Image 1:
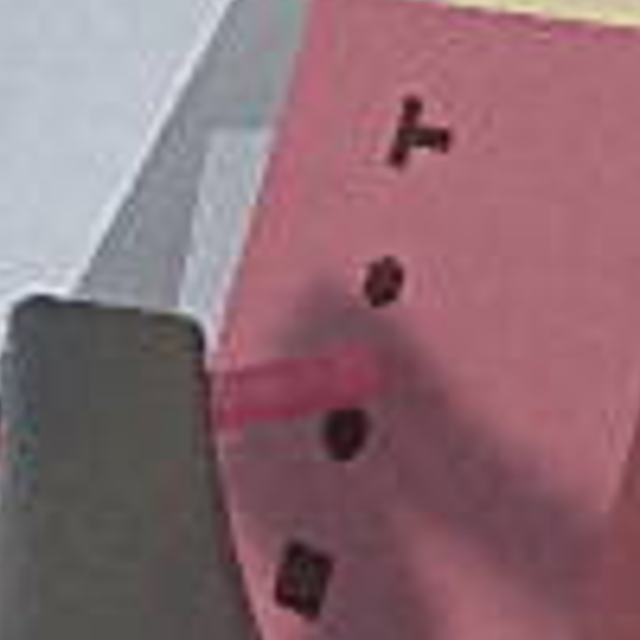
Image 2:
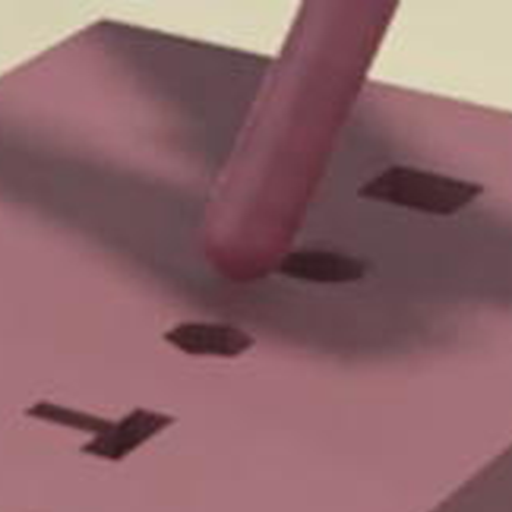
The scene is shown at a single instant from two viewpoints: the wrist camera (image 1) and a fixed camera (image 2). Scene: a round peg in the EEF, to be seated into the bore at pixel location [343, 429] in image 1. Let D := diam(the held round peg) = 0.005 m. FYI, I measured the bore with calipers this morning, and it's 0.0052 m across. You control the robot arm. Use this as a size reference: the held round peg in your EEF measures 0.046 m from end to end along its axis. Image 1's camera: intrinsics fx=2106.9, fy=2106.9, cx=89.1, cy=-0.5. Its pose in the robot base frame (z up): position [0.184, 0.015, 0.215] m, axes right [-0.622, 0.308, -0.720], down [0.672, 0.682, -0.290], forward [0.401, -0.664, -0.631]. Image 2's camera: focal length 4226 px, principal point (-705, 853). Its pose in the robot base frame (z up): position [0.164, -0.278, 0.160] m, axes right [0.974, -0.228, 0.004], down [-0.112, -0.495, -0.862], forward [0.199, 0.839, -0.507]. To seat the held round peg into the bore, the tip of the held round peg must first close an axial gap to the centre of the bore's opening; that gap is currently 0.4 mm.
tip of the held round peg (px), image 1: (381, 369)
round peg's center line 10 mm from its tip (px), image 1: (288, 387)
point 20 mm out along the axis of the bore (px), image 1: (188, 390)
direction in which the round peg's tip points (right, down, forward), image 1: [0.86, -0.06, 0.50]
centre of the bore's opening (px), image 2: (319, 261)
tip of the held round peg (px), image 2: (227, 276)
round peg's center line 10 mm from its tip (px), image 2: (303, 106)
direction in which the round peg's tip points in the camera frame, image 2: [-0.35, 0.89, 0.30]
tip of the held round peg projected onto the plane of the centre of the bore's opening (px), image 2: (226, 283)
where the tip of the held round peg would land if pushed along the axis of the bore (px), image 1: (383, 370)

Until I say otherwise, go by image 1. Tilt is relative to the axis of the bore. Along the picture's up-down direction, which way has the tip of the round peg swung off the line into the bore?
Upward

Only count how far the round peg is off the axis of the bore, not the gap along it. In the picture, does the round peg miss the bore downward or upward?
It misses upward in the picture.

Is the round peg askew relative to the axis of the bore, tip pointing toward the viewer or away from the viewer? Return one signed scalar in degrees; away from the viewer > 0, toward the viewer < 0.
-11

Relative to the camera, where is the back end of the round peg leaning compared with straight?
Away from the camera

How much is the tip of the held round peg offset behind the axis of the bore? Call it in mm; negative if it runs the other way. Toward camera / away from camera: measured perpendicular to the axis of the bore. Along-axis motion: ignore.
-3

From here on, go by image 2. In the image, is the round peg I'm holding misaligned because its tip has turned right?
No

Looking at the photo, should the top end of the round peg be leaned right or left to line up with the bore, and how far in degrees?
Left, 17°

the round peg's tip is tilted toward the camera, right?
yes

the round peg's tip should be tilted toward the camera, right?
no
